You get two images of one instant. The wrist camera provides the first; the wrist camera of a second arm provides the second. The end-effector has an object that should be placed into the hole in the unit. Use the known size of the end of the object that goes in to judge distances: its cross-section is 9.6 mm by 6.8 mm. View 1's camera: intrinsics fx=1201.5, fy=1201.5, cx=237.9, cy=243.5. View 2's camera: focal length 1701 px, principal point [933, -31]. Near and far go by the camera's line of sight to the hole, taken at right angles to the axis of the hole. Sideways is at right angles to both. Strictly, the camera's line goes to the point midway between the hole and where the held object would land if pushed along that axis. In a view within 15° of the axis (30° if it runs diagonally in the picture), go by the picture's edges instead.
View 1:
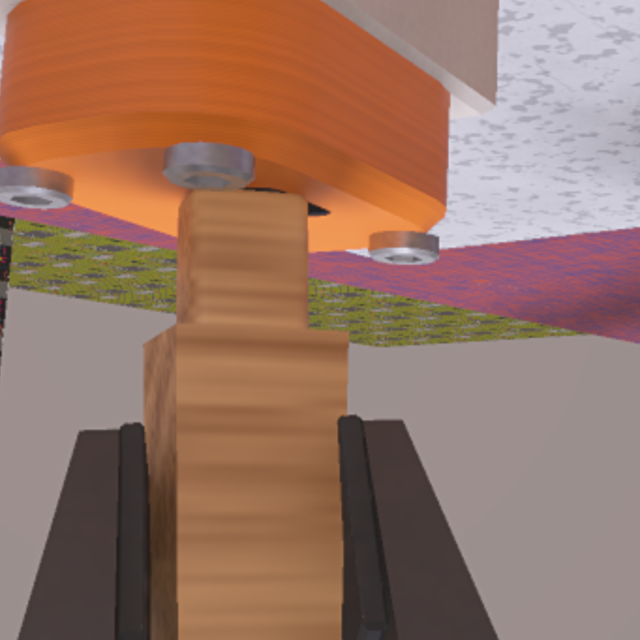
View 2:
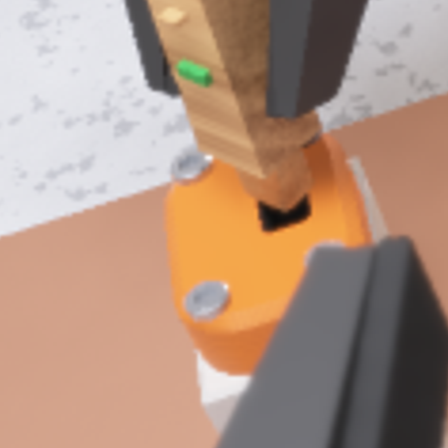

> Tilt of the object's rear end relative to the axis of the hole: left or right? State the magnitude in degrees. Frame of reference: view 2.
3° right

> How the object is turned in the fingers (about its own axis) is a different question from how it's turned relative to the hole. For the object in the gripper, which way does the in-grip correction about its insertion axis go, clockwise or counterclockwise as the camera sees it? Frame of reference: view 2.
counterclockwise

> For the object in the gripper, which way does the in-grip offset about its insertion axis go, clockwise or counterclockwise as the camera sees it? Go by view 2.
clockwise

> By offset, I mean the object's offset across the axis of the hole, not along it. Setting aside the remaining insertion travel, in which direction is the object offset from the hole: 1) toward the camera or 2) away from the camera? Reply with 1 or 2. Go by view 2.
2

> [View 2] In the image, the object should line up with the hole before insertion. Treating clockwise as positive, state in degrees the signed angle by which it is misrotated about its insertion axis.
-40°

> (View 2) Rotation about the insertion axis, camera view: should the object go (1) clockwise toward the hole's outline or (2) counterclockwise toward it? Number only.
1
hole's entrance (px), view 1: [266, 204]
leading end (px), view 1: [242, 200]
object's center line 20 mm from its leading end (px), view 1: [240, 454]
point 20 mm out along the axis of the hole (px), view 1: [251, 450]
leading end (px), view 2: [279, 189]
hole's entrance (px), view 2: [283, 204]
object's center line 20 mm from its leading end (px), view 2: [245, 96]
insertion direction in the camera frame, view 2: [0.07, 0.77, 0.64]
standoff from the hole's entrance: 0.4 mm
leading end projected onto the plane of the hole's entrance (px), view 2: [280, 190]
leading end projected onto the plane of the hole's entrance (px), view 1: [242, 195]
